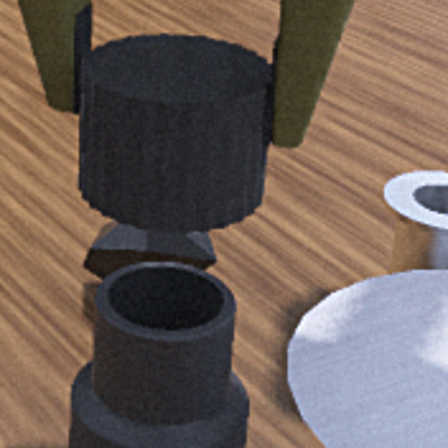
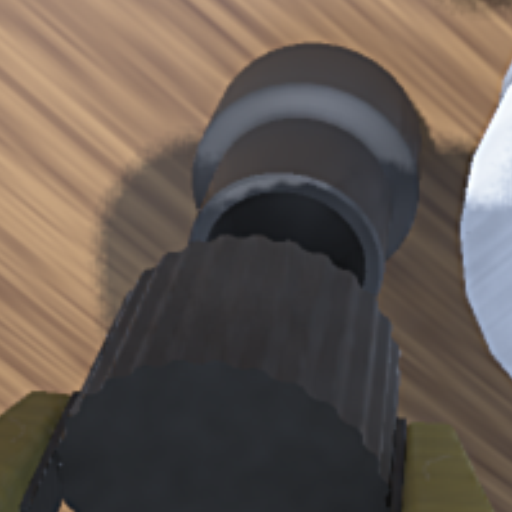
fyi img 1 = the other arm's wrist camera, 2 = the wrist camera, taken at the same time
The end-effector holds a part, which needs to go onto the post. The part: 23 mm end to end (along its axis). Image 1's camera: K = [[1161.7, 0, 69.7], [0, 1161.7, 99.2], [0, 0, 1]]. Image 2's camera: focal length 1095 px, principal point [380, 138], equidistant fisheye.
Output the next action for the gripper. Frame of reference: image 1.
It's lined up and straight, so guide it straight on.
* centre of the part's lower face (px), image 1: [170, 187]
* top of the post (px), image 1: [165, 297]
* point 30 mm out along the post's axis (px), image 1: [174, 149]
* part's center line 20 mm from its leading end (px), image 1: [176, 82]
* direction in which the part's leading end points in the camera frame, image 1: [-0.02, 0.92, 0.39]
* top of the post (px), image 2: [284, 264]
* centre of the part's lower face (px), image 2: [255, 361]
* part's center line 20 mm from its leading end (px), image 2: [225, 476]
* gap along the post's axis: 22.4 mm
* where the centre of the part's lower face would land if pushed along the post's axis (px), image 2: [281, 262]
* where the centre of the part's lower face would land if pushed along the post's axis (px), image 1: [164, 295]
